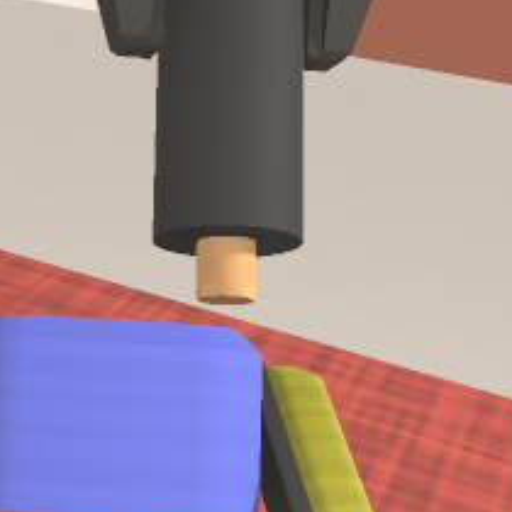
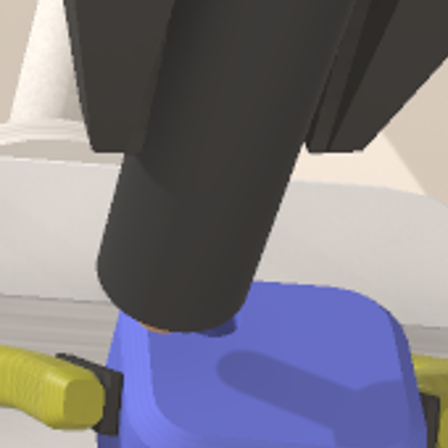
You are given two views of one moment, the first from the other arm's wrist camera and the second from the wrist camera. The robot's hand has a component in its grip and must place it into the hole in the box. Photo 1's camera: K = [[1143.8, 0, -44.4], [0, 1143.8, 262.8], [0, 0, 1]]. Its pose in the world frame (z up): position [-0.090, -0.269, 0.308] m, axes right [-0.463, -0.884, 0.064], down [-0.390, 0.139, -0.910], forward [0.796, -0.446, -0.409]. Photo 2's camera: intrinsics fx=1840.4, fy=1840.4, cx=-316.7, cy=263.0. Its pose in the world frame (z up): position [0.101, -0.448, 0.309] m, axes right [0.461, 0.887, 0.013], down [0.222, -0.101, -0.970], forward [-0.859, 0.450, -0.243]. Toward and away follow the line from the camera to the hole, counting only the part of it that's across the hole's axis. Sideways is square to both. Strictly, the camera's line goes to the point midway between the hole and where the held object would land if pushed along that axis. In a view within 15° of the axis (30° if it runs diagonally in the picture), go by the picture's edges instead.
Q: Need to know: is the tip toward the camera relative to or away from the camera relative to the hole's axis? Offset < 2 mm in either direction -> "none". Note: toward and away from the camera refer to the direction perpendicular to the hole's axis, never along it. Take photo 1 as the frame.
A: Away
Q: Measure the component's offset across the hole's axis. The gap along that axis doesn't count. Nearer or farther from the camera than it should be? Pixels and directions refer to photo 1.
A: farther
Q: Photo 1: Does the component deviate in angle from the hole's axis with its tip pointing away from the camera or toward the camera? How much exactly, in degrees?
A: Toward, 2°
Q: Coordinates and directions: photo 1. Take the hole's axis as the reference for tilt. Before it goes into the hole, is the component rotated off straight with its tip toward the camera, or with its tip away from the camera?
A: It's rotated with its tip toward the camera.
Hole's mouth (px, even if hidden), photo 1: [169, 328]
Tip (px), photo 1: [225, 300]
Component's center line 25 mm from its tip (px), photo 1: [229, 37]
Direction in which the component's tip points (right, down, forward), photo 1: [-0.06, 0.98, -0.20]
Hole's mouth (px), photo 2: [208, 312]
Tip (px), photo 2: [160, 311]
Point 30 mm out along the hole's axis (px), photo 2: [286, 65]
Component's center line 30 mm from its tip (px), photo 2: [236, 69]
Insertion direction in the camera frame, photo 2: [0.00, 0.68, 0.73]
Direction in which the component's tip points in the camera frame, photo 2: [0.00, 0.65, 0.76]
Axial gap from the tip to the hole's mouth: 3 mm
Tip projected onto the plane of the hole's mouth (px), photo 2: [153, 334]
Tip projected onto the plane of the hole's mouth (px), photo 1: [224, 335]
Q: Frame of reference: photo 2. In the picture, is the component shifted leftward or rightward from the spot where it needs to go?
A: It's shifted leftward.
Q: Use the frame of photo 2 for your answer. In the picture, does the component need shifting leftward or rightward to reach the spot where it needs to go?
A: It needs shifting rightward.
